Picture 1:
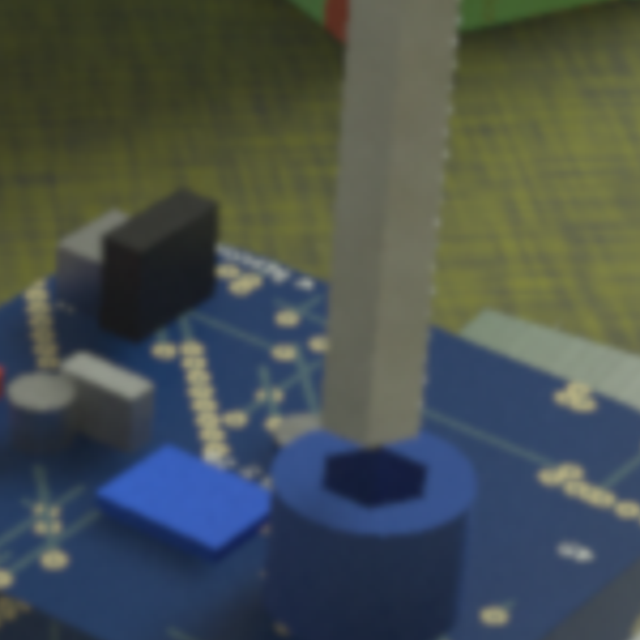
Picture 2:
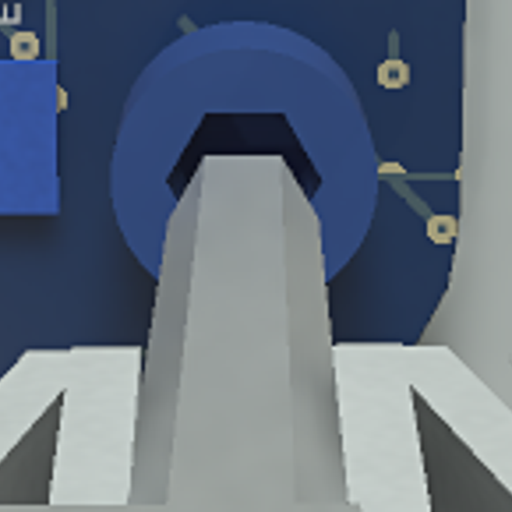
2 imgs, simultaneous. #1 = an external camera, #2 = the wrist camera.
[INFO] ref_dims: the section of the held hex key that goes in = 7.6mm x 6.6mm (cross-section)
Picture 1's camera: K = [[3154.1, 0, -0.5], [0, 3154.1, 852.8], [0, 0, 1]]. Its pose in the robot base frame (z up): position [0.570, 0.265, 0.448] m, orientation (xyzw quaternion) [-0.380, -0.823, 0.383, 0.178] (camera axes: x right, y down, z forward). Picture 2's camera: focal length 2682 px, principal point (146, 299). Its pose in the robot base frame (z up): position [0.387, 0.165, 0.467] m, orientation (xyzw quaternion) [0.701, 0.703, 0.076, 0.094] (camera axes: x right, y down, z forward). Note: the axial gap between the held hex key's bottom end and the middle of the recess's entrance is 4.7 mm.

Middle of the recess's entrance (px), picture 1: (373, 476)
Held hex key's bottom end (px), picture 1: (370, 423)
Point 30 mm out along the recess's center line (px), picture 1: (411, 71)
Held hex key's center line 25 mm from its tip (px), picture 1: (398, 77)
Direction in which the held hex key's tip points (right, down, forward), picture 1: [0.00, 0.78, 0.63]
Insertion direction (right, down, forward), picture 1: [0.00, 0.77, 0.64]
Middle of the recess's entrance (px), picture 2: (244, 181)
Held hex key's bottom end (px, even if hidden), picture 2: (243, 217)
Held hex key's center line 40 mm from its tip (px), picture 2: (237, 436)
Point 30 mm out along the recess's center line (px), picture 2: (250, 322)
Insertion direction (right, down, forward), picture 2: [0.03, -0.24, 0.97]
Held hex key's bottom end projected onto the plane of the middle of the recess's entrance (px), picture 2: (242, 198)
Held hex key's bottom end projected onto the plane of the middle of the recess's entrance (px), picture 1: (364, 482)
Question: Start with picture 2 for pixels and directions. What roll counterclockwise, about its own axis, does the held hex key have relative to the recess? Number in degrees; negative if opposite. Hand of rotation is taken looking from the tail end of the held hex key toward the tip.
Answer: 1
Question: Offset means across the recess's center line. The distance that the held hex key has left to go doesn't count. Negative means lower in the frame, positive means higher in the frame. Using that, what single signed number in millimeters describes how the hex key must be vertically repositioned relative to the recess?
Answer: +0.9 mm
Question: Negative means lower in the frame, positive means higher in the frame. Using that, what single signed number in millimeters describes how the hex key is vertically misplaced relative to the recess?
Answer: -0.9 mm
